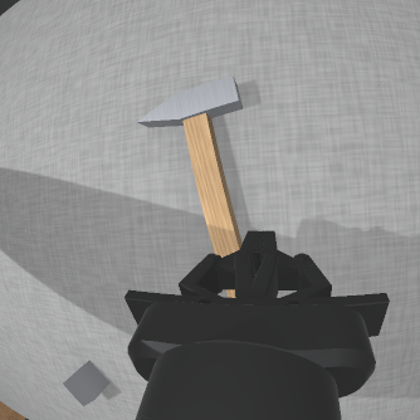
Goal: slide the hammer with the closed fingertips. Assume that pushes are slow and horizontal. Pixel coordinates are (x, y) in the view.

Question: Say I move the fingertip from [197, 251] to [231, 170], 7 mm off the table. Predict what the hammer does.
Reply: It slides, and turns counterclockwise by about 35° (seen from above).
